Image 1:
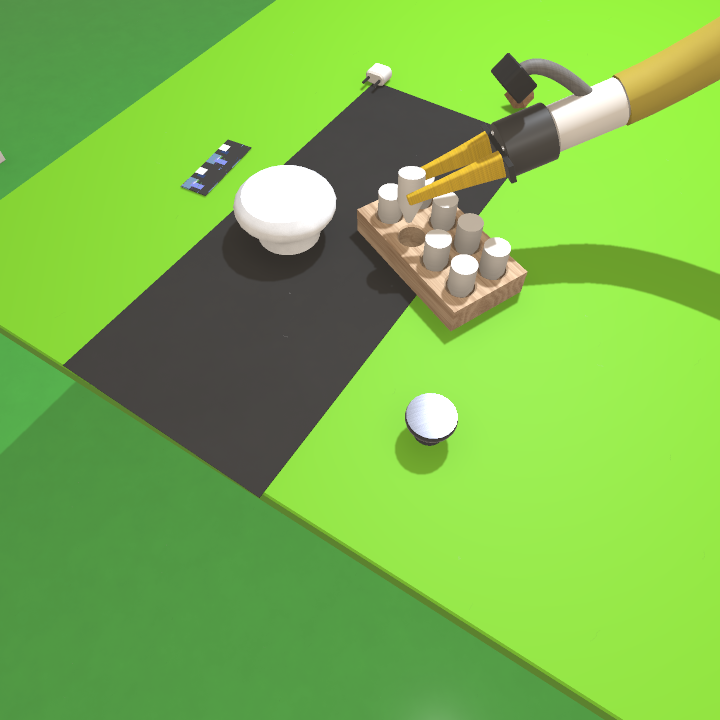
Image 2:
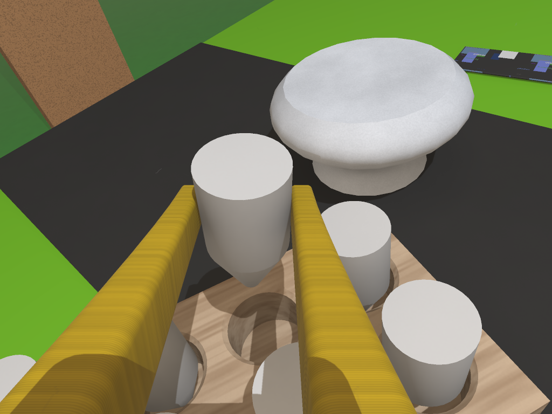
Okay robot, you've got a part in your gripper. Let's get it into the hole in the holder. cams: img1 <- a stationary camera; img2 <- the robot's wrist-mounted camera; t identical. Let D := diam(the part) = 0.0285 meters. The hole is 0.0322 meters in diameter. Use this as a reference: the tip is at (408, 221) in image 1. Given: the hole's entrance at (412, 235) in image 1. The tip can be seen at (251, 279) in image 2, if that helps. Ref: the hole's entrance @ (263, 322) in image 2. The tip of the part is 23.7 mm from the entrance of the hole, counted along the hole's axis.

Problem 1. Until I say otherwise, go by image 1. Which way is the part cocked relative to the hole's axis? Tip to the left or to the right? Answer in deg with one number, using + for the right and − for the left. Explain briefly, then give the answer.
Tip at (408, 221)
50 mm back along its center line: (411, 180)
If it were straight, that would be at (411, 185)
The difference has a component of 0.7 px to the left
At about 0.95 px/mm, that's 0.7 / 0.95 = 0.7 mm
Its top leans asin(0.7 / 50) = 1° that way, so its tip points to the right
Answer: 1

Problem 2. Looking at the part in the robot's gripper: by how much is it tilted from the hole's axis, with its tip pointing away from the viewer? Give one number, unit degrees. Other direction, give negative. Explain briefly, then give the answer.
If it were straight, the part would be seen about 47° from end-on
It's seen about 57° from end-on
Its top leans 57 - 47 = 10° away from the viewer, so its tip points toward the viewer
Answer: -10

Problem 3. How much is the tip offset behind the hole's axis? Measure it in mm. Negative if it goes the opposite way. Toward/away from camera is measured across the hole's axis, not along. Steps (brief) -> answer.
Image 1: tip at (408, 221), hole at (412, 235)
Image 2: tip at (251, 279), hole at (263, 322)
Let g be the gap along the axis, d the offset away from image 1's camera, and s the offset to the right in image 1
s ≈ -5.1 mm
In image 1 it looks 15.6 mm out along the axis: 0.71 g + 0.7 d = 15.6
In image 2 it looks 16.7 mm out along the axis: 0.52 g - 0.5 d - 0.69 s = 16.7
Solving: g = 23.7 mm, d = -1.7 mm
Answer: -1.7

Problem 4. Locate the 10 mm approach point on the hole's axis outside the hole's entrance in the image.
(412, 229)

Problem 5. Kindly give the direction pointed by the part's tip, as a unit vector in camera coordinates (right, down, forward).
[0.00, 0.69, 0.72]

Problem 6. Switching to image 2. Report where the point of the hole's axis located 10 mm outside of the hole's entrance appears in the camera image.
(258, 310)

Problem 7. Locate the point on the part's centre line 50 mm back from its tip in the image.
(243, 185)

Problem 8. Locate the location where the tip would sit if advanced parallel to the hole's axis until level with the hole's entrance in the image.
(263, 311)

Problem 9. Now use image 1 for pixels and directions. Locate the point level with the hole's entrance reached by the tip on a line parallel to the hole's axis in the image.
(407, 236)

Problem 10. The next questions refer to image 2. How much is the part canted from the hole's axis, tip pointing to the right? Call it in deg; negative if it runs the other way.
-9

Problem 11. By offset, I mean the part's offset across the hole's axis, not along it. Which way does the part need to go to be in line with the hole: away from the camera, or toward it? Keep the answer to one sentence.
It needs to go toward the camera.

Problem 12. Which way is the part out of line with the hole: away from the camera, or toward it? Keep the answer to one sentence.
It is out of line away from the camera.
